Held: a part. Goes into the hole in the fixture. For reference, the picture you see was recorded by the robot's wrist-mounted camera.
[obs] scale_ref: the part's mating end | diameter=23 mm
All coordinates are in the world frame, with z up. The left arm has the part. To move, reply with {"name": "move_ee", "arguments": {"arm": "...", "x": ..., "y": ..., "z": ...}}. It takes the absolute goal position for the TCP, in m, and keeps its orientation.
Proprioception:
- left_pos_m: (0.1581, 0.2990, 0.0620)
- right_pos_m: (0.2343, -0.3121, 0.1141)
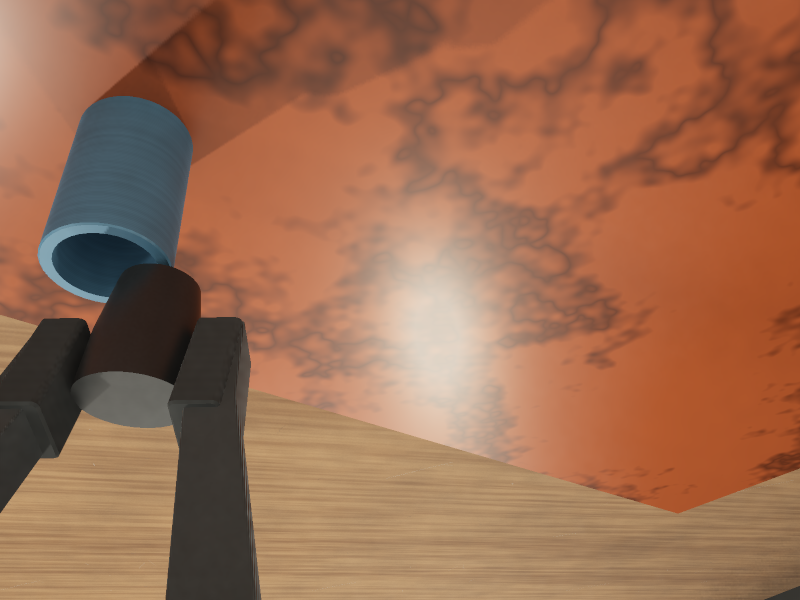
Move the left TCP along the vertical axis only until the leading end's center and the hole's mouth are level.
{"name": "move_ee", "arguments": {"arm": "left", "x": 0.1581, "y": 0.2990, "z": 0.0592}}
